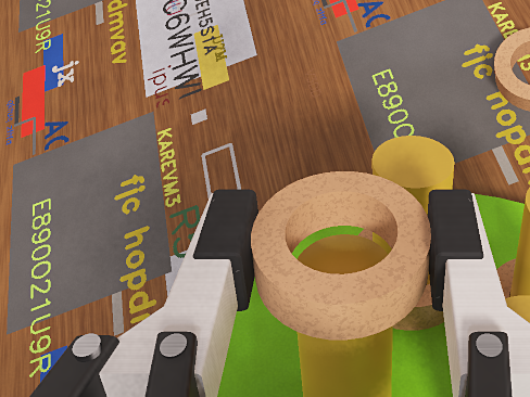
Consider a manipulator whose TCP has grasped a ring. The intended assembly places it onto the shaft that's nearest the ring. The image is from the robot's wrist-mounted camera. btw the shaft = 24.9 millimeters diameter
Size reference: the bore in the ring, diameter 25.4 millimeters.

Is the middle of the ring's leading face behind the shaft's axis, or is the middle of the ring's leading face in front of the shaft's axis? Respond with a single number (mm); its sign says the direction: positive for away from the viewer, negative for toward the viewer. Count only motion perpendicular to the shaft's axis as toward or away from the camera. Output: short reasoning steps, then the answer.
Leading end at (342, 264), shaft at (343, 272)
Gap along the axis ≈ 6.7 mm
Pushed straight on, it lands at (343, 284)
Its miss has a component of 12.4 px toward the viewer
Scale that way ≈ 3.3 px/mm
Offset = 12.4 / 3.3 = 3.8 mm
Final answer: -3.8
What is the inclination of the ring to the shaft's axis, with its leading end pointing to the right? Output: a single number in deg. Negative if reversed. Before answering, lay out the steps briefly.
Leading end at (342, 264)
10 mm back along its center line: (341, 233)
If it were straight, that would be at (341, 233)
The difference has a component of 0.4 px to the right
At about 4.43 px/mm, that's 0.4 / 4.43 = 0.1 mm
Its tail end leans asin(0.1 / 10) = 1° that way, so its leading end points to the left
Final answer: -1
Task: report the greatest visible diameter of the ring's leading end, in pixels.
173
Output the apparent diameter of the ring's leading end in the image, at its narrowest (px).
135
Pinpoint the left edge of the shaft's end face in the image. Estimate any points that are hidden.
(292, 274)
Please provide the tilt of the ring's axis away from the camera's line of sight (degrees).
42
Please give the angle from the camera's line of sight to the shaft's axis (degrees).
41
